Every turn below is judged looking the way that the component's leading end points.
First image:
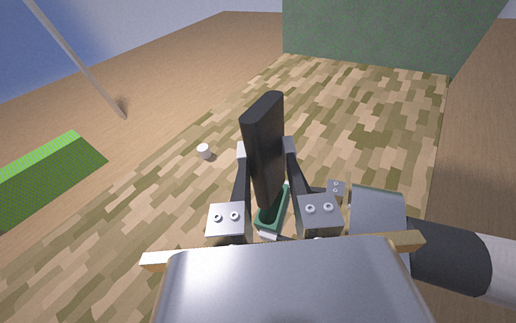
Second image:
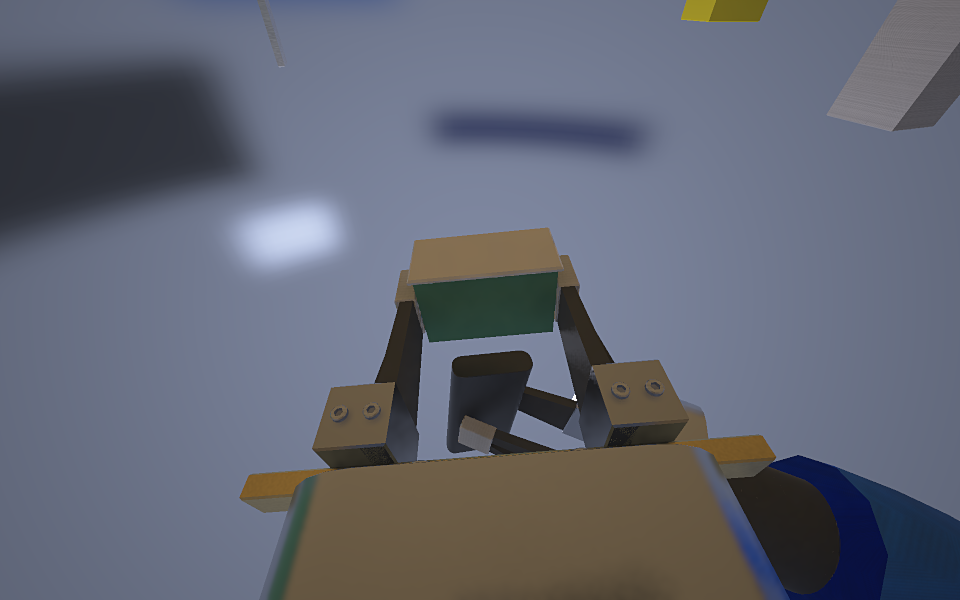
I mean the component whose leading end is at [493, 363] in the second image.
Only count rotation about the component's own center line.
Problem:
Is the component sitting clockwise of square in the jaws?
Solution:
yes
